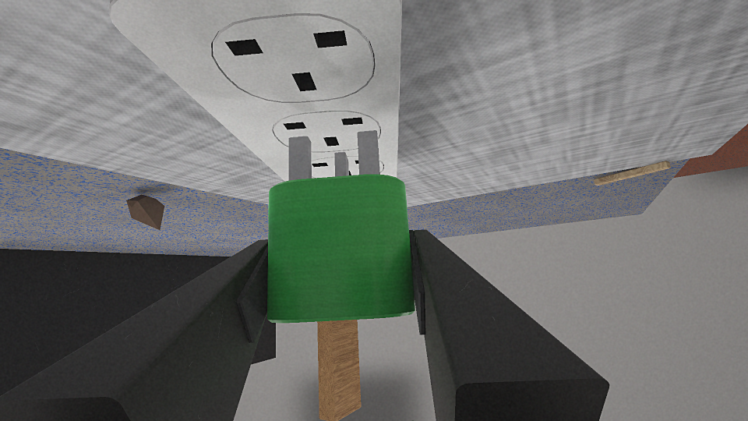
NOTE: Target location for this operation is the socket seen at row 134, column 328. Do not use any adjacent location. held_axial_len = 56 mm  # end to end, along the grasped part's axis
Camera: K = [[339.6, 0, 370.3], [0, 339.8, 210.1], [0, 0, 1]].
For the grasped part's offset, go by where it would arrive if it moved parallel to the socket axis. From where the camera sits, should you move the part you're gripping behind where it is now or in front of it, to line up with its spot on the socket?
Behind
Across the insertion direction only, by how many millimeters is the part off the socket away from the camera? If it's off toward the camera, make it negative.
-18 mm
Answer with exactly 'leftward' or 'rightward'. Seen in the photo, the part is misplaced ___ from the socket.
rightward
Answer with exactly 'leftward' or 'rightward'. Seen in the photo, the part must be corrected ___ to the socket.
leftward
